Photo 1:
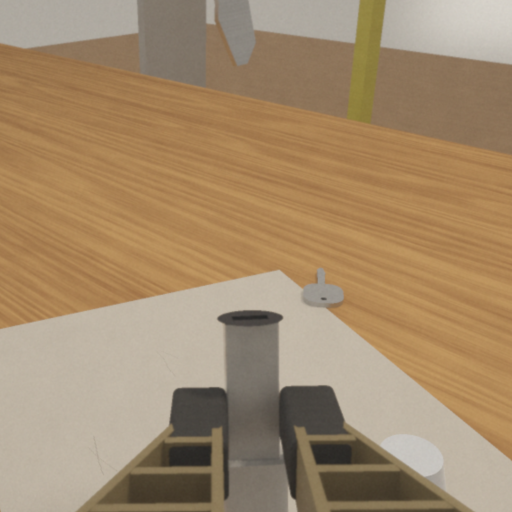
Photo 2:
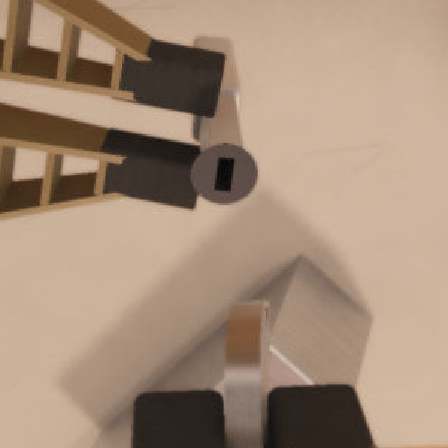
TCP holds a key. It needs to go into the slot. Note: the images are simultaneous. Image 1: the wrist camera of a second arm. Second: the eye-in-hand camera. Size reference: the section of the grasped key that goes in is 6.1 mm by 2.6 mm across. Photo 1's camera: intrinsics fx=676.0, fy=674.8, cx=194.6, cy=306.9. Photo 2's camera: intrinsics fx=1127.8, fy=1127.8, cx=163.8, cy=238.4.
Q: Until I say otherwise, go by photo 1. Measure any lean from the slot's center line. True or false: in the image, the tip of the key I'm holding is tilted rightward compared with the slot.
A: True

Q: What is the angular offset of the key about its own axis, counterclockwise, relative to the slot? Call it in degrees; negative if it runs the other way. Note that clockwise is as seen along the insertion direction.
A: 10

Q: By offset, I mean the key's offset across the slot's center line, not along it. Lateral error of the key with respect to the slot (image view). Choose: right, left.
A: Left

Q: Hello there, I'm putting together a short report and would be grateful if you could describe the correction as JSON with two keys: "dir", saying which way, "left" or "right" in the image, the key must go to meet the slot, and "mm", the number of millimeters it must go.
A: {"dir": "right", "mm": 0.9}

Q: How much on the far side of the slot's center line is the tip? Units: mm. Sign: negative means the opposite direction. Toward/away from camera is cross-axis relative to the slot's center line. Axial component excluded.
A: 2.7

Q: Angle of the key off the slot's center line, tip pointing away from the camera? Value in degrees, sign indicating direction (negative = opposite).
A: 9

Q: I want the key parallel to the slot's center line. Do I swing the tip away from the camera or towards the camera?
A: Towards
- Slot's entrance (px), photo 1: (250, 317)
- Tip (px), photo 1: (240, 65)
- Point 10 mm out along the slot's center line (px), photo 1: (249, 263)
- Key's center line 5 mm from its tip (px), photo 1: (234, 34)
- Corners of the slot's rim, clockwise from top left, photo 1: (231, 316), (266, 315), (269, 319), (233, 320)
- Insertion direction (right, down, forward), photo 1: [0.04, 0.97, 0.23]
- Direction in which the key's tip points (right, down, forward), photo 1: [0.22, 0.91, 0.36]
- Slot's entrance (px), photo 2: (224, 174)
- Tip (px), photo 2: (261, 306)
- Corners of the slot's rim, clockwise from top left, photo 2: (218, 157), (235, 158), (230, 191), (213, 190)
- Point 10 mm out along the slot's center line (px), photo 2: (227, 200)
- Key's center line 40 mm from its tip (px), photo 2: (251, 436)
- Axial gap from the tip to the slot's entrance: 44.1 mm
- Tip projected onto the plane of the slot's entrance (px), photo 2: (240, 172)
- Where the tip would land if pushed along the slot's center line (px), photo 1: (245, 314)
